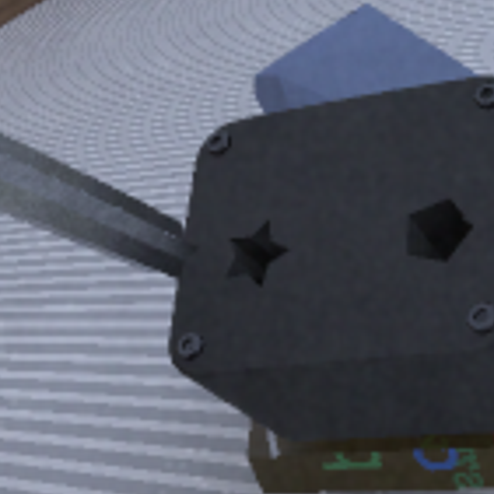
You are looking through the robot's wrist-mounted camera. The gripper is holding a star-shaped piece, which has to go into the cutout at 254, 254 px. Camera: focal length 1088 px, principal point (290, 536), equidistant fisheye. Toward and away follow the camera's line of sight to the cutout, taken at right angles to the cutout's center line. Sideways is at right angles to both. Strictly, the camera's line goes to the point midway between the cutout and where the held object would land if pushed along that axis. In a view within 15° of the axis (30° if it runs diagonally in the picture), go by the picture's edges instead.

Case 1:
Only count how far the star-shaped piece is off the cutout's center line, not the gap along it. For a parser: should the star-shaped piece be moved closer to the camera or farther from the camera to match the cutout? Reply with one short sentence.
It should be moved closer to the camera.
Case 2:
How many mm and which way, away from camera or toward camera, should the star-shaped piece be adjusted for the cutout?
7 mm toward the camera.
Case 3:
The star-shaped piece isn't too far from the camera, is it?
Yes, it is.
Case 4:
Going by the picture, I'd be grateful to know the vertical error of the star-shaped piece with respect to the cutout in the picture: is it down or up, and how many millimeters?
Down, 8 mm
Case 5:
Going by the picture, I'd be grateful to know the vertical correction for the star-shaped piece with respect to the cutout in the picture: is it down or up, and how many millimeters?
Up, 8 mm
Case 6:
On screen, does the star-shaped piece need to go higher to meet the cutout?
Yes
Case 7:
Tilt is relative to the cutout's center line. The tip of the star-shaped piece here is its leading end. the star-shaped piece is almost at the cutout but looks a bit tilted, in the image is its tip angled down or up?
its tip is angled up.
